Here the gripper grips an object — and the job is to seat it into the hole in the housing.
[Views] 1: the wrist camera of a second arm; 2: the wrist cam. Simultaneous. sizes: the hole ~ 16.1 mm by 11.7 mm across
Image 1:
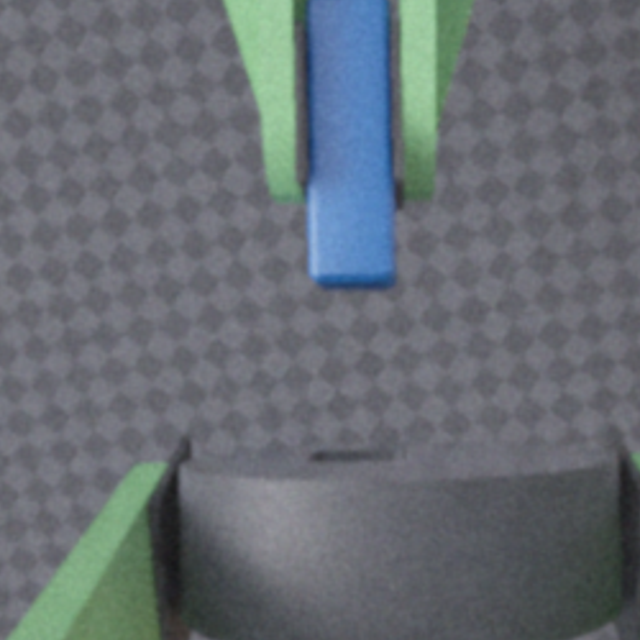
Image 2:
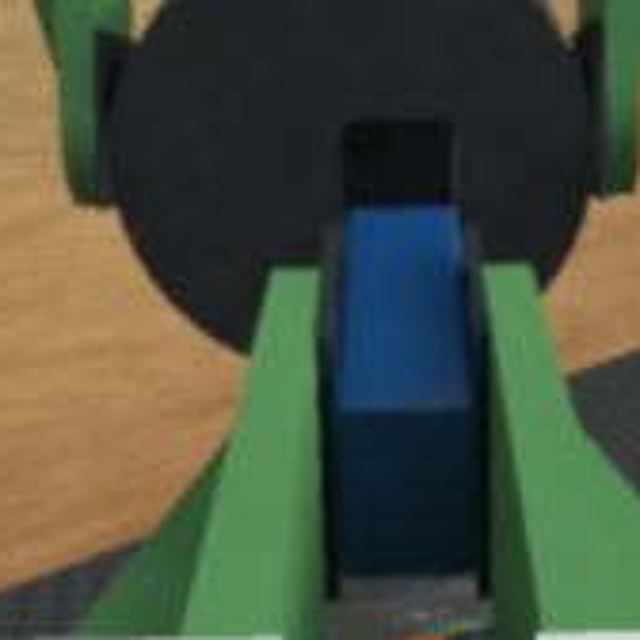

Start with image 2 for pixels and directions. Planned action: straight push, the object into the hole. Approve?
Yes. It's lined up and straight, so push it straight in.
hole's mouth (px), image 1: (358, 455)
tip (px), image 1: (355, 286)
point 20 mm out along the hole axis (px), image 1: (355, 286)
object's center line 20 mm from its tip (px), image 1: (352, 120)
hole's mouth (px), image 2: (399, 193)
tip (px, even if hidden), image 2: (401, 279)
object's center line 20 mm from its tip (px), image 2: (403, 394)
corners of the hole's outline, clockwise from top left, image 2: (339, 119), (456, 117), (457, 265), (344, 267)
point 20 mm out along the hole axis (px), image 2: (401, 279)
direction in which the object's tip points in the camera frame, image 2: [0.00, -0.30, 0.95]
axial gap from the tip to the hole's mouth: 20.0 mm
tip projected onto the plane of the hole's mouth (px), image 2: (399, 193)
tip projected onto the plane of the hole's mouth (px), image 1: (358, 455)

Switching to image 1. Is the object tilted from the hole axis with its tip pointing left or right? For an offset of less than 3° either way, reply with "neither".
neither
